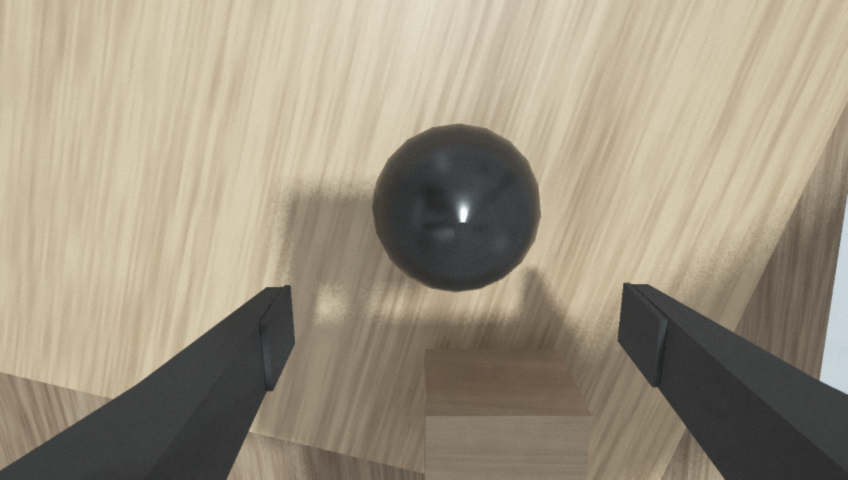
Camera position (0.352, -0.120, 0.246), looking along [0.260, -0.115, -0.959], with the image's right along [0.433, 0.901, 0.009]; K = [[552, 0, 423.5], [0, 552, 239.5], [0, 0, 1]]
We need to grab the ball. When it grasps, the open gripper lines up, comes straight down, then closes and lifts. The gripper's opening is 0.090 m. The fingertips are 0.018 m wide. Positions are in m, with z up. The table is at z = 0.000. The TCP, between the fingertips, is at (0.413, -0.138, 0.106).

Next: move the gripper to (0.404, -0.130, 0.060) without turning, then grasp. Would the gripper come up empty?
Yes.

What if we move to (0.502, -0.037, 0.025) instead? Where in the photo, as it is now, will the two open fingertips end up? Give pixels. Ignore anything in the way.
(638, 314) and (843, 312)

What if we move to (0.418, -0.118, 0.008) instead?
(386, 214) and (589, 213)

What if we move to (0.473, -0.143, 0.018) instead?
(391, 348) and (588, 346)
